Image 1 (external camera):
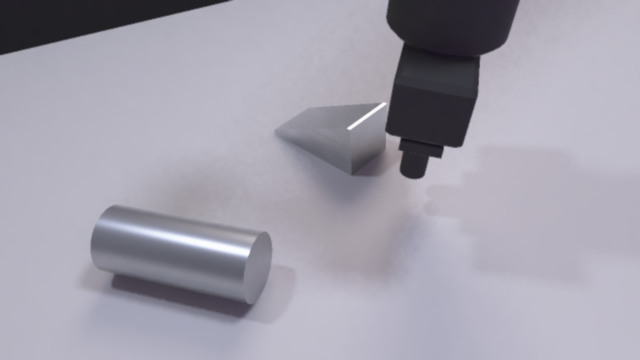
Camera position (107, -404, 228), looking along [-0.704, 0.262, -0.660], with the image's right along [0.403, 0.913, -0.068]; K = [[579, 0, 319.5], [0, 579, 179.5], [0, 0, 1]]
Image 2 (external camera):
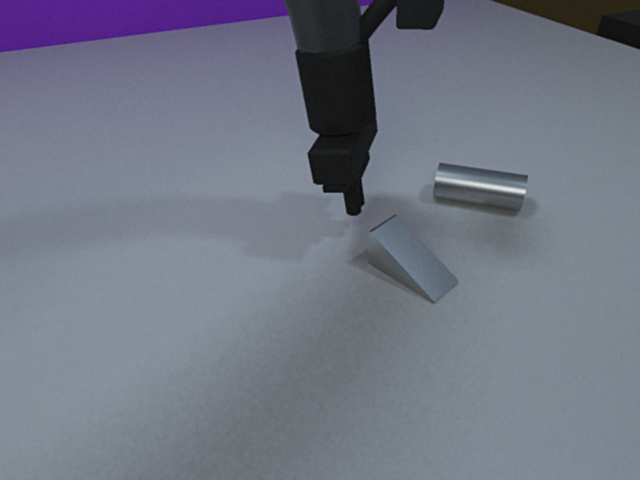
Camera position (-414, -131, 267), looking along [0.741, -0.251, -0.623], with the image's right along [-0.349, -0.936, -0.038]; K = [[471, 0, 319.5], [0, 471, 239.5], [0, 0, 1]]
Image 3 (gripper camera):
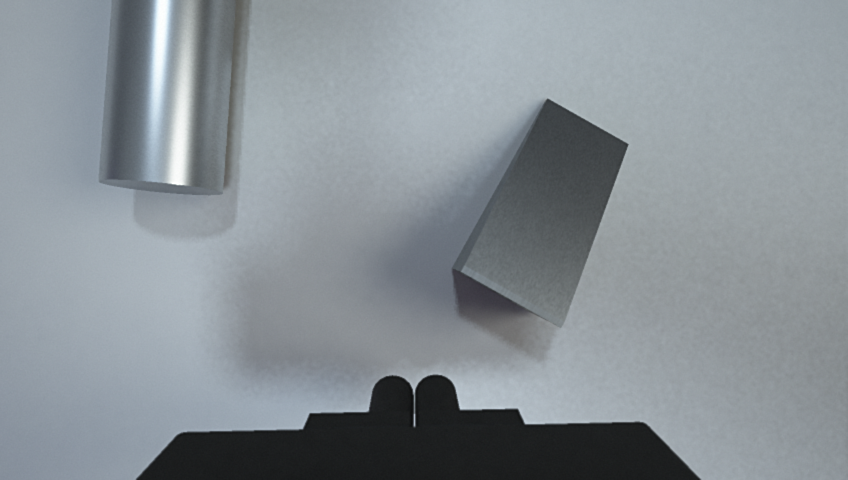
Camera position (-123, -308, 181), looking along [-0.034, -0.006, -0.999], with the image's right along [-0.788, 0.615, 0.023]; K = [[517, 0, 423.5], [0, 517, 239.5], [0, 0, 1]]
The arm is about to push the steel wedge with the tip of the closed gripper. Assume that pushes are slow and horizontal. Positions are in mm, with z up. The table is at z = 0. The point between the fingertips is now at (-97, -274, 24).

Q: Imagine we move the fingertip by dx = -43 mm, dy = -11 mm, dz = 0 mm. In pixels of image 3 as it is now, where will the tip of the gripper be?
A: (502, 277)

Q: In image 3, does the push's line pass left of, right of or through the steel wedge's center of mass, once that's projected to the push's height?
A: Through it

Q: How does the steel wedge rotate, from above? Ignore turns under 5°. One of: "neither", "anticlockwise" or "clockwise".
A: neither

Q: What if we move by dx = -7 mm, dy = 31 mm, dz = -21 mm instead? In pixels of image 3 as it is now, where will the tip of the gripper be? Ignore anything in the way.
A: (485, 435)

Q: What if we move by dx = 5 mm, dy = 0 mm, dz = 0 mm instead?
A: (400, 405)

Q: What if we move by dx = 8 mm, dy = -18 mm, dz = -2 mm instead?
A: (356, 362)

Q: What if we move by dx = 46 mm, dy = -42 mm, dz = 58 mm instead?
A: (81, 456)

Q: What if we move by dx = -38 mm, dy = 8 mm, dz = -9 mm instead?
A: (523, 333)
